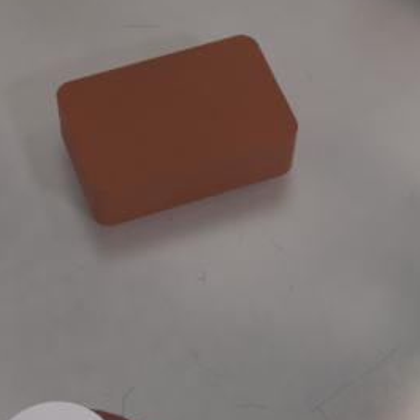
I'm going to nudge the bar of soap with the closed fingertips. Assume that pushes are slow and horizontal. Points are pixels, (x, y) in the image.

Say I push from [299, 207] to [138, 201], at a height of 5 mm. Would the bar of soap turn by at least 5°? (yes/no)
yes
